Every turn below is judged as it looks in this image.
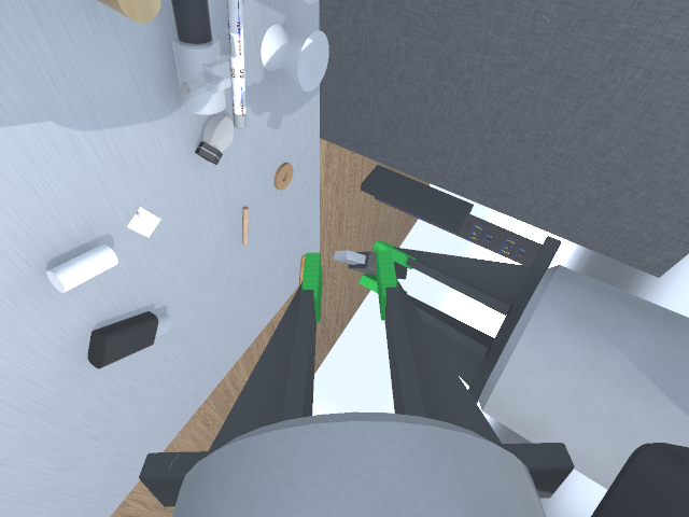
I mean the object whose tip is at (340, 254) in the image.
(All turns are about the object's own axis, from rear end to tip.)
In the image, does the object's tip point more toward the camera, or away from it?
Toward

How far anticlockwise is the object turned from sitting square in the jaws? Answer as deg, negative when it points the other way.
+24
